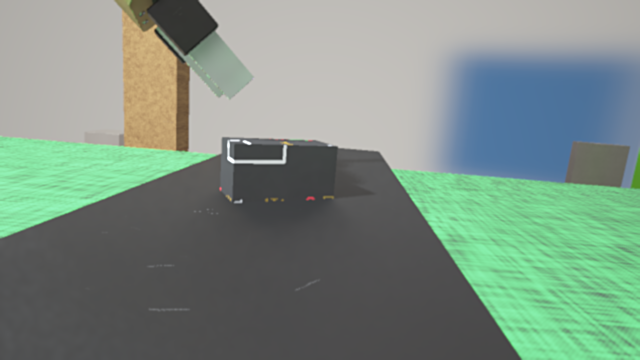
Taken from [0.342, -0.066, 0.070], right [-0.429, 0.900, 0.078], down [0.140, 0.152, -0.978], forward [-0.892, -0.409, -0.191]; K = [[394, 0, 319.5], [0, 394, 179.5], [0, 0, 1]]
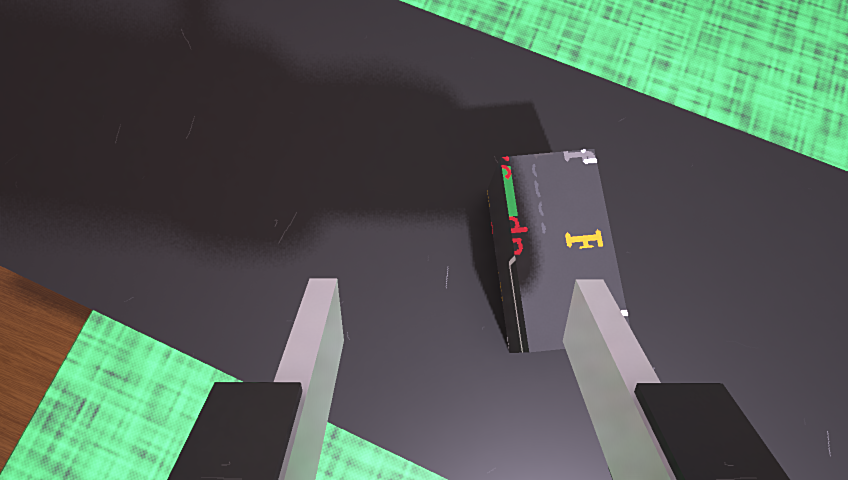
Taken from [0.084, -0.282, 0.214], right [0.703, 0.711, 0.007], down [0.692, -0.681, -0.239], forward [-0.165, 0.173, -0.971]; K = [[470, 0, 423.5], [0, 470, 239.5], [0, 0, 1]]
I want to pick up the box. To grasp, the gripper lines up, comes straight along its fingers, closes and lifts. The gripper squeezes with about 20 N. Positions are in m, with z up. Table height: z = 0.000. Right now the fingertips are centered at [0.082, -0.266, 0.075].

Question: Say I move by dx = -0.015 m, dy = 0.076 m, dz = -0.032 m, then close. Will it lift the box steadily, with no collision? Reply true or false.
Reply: true

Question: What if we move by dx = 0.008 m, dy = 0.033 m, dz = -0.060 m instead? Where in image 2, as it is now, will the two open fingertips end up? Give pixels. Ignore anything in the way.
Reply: [432, 282] and [589, 283]

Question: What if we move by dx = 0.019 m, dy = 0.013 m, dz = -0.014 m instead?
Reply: [419, 327] and [628, 327]
